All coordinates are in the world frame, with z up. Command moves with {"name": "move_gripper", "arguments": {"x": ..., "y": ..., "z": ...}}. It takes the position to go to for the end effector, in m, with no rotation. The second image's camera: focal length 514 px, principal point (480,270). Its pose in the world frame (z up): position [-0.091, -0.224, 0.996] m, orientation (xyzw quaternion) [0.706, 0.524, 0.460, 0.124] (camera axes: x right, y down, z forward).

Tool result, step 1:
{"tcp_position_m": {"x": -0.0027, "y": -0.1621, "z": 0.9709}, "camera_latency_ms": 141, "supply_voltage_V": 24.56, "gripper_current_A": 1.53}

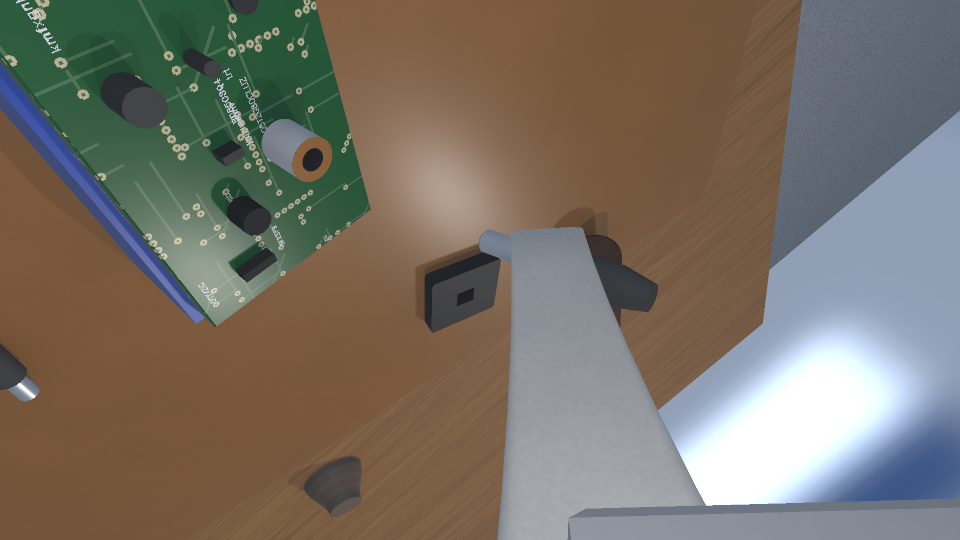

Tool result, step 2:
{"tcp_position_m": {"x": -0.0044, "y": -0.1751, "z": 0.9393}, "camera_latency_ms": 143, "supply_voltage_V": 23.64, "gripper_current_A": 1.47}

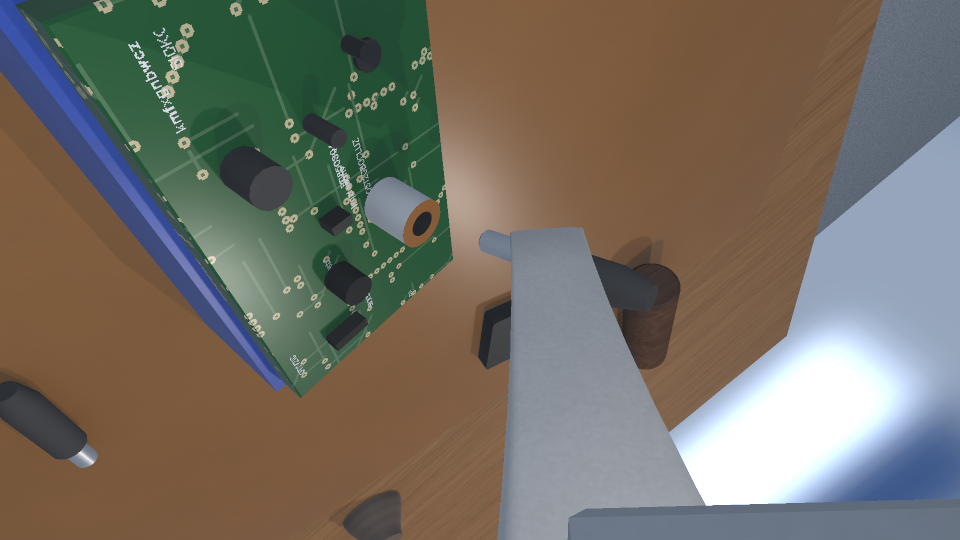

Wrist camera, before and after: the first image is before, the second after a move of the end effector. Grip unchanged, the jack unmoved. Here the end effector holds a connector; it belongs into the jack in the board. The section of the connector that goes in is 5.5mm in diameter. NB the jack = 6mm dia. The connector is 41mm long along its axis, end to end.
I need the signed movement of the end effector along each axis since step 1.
{"x": -0.0017, "y": -0.0130, "z": -0.0316}

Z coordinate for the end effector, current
0.9393 m

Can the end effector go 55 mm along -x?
{"name": "move_gripper", "arguments": {"x": -0.0594, "y": -0.1751, "z": 0.9393}}
